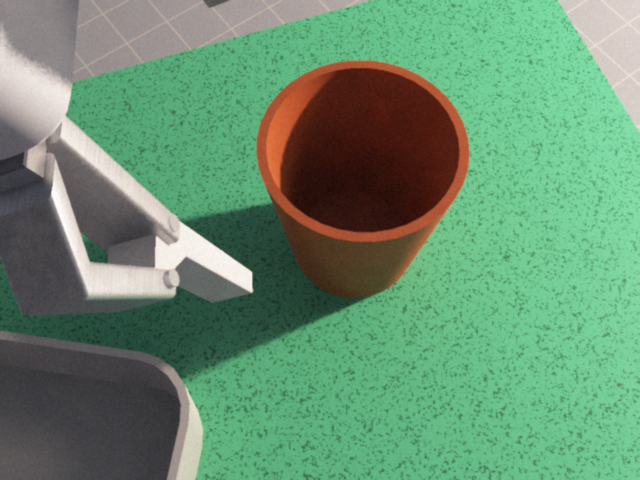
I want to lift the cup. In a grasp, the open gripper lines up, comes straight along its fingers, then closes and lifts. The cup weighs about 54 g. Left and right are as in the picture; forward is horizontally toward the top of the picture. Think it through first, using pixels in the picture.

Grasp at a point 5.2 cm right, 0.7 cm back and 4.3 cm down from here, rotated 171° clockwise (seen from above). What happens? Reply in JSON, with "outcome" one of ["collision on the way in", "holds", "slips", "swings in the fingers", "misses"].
Open fingertips: (343, 93) and (415, 342)
Their height above the table: 4.9 cm
Way in: clear.
The fingers overlap it by 3.5 cm from their tips.
Width at the pads: 7.0 cm
Once gripped, the pads press on it about 5° from head-on.
Weight: about 54 g
Center of mass: (357, 201)
The pads can hold that.
Answer: {"outcome": "holds"}
